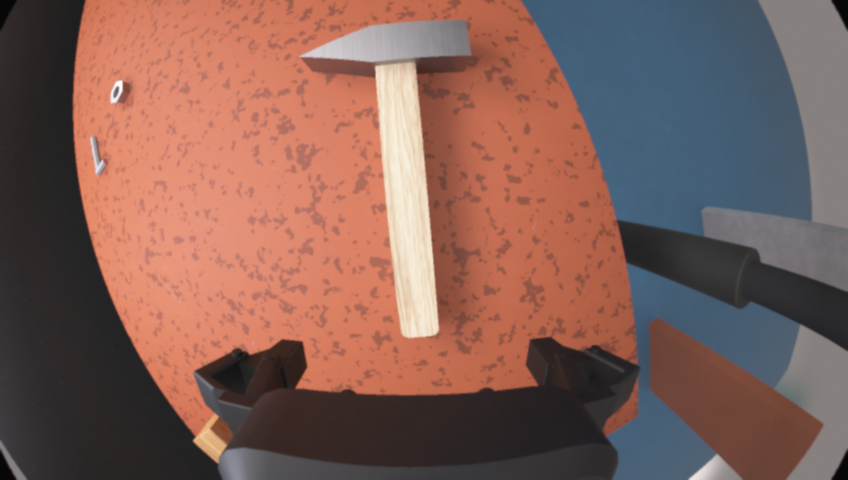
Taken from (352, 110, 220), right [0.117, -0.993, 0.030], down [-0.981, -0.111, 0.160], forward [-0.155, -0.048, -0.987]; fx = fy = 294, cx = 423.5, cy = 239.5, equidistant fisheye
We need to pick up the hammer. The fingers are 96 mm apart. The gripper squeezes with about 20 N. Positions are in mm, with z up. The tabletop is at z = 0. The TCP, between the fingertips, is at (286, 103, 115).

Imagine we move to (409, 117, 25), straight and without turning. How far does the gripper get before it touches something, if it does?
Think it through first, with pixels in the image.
Path of the gripper's tip: (416, 358) to (414, 108)
Height above the table: 115 mm to 25 mm
Nothing is in the way.
Answer: All the way

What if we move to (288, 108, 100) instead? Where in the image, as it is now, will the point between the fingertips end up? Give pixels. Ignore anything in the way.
(404, 336)

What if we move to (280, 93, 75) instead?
(432, 331)

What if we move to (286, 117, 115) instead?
(381, 355)

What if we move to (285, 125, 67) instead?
(375, 311)

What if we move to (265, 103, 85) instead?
(411, 361)

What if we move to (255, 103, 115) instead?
(409, 411)

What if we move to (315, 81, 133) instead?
(491, 318)
